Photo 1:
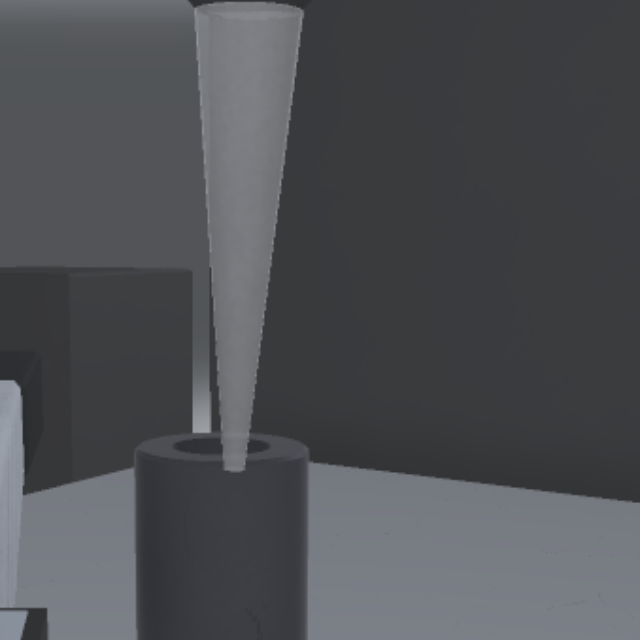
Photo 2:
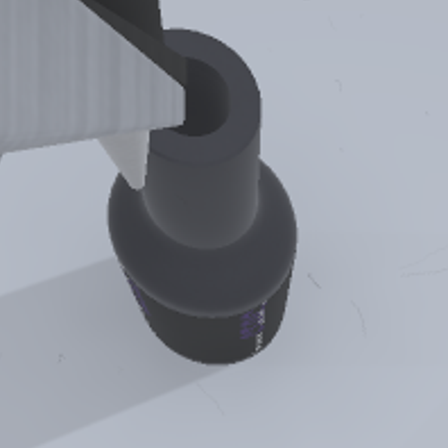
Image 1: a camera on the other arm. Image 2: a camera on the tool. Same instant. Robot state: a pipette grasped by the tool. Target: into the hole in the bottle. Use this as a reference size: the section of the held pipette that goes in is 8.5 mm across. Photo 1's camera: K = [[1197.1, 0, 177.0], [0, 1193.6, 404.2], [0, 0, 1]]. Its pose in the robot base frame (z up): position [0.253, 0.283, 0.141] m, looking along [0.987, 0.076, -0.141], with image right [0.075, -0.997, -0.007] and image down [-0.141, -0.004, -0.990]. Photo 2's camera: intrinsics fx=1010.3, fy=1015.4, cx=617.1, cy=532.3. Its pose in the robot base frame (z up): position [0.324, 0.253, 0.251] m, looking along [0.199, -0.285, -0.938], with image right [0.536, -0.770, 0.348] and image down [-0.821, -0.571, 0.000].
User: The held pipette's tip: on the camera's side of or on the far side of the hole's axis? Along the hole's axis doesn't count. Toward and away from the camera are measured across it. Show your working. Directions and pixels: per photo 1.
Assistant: Photo 1: lower end at (234, 469), hole at (221, 445)
Photo 2: lower end at (136, 182), hole at (189, 96)
Let g be the gap along the axis, d the offset away from photo 1's camera, and s the offset to the right in photo 1
s ≈ 1.1 mm
In photo 1 it looks -1.9 mm out along the axis: 0.98 g + 0.17 d = -1.9
In photo 2 it looks -9.3 mm out along the axis: 0.37 g + 0.72 d - 0.59 s = -9.3
Solving: g = 0.2 mm, d = -12.1 mm
Answer: Camera's side
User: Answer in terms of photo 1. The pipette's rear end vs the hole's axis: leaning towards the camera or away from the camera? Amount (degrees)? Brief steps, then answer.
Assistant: If it were straight, the pipette would be seen about 79° from end-on
It's seen about 78° from end-on
Its rear end leans 79 - 78 = 1° towards the camera, so its lower end points away from the camera
Answer: Towards, 1 degree
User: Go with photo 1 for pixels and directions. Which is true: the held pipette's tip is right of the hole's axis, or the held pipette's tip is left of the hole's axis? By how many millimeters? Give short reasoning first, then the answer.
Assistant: Lower end at (234, 469), hole at (221, 445)
Gap along the axis ≈ 0.2 mm
Pushed straight in, it lands at (234, 471)
Its miss has a component of 12.6 px right
Scale that way ≈ 11.36 px/mm
Offset = 12.6 / 11.36 = 1.1 mm
Answer: Right, 1.1 mm
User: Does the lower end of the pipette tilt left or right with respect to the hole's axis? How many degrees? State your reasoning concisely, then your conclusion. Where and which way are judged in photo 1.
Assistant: Lower end at (234, 469)
30 mm back along its center line: (245, 98)
If it were straight, that would be at (233, 99)
The difference has a component of 11.9 px right
At about 12.64 px/mm, that's 11.9 / 12.64 = 0.9 mm
Its rear end leans asin(0.9 / 30) = 2° that way, so its lower end points left
Answer: Left, 2 degrees
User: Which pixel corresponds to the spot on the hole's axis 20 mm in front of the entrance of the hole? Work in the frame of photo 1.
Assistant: (220, 229)
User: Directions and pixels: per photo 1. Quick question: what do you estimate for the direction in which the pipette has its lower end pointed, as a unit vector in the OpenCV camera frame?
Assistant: [-0.02, 0.99, 0.16]
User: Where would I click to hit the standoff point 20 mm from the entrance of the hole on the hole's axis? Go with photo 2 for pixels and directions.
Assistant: (179, 16)
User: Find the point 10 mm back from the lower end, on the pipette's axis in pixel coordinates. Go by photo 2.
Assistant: (128, 155)
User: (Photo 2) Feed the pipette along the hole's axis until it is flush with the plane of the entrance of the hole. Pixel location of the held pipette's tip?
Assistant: (136, 182)
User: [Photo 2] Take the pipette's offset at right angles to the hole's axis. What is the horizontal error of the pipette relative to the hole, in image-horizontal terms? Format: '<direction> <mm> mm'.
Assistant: left 7.6 mm
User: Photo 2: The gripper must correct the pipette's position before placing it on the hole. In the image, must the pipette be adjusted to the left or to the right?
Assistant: To the right
